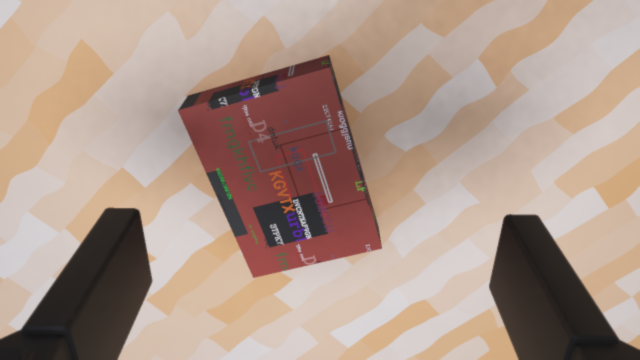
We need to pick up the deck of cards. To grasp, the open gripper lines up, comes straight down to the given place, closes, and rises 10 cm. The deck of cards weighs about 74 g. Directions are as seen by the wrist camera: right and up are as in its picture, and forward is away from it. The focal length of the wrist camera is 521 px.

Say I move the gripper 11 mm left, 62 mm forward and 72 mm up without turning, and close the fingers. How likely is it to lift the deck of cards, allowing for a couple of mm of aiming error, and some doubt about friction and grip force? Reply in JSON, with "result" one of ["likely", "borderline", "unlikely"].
{"result": "unlikely"}

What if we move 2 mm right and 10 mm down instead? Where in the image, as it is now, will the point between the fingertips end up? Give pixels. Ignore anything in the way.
(327, 287)
